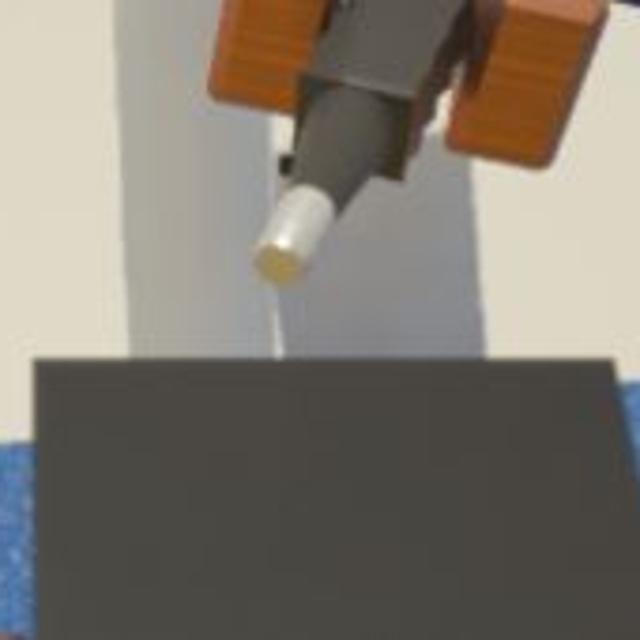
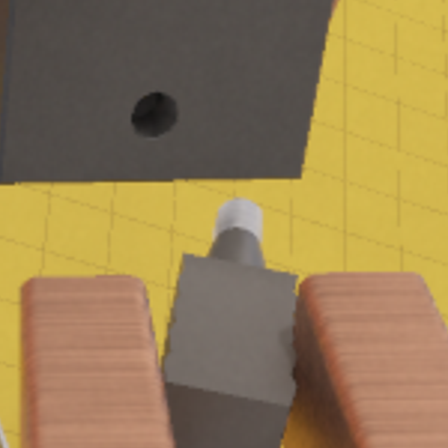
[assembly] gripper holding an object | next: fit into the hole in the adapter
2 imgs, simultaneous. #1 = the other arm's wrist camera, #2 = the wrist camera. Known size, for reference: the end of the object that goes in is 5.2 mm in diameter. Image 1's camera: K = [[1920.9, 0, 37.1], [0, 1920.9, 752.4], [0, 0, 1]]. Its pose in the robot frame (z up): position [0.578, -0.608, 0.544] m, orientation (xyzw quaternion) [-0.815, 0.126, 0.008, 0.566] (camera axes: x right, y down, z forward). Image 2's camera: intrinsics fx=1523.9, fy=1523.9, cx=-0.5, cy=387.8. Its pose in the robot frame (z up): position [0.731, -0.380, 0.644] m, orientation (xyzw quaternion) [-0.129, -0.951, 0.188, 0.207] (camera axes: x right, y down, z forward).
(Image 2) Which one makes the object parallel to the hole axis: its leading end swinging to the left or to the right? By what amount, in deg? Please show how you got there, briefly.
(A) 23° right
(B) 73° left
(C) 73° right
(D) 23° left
Leading end at (239, 218)
30 mm back along its center line: (226, 350)
If it were straight, that would be at (355, 345)
The difference has a component of 119.6 px to the left
At about 10.04 px/mm, that's 119.6 / 10.04 = 11.9 mm
Its back end leans asin(11.9 / 30) = 23° that way, so its leading end points to the right
Answer: D

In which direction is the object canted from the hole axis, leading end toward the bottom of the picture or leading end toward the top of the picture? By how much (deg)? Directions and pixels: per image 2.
Up, 1°

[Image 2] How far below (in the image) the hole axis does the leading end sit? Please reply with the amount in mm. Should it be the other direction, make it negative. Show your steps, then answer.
Leading end at (239, 218), hole at (154, 116)
Gap along the axis ≈ 29.8 mm
Pushed straight in, it lands at (154, 124)
Its miss has a component of 8.4 px toward the bottom of the picture
Scale that way ≈ 7.53 px/mm
Offset = 8.4 / 7.53 = 1.1 mm
Answer: 1.1
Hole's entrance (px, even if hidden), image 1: (306, 518)
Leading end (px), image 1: (279, 265)
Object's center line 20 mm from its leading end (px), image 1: (348, 134)
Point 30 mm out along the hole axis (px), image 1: (281, 255)
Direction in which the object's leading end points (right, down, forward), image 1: [-0.40, 0.75, -0.52]
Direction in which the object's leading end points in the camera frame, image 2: [0.17, -0.51, 0.84]
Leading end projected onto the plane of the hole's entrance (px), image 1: (303, 527)

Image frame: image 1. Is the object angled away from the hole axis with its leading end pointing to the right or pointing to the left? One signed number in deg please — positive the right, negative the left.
-22

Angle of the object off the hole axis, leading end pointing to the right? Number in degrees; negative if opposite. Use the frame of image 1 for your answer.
-22
